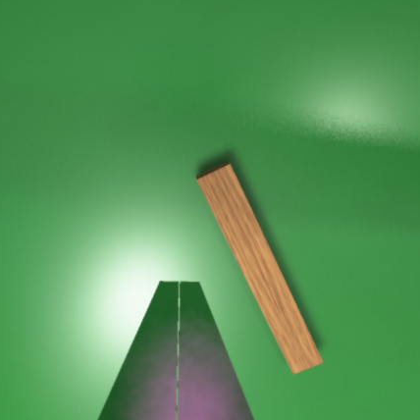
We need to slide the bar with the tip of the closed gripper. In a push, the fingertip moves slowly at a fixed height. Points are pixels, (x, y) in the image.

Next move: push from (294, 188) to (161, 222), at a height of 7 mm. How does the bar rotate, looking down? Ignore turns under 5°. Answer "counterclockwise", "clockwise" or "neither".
counterclockwise
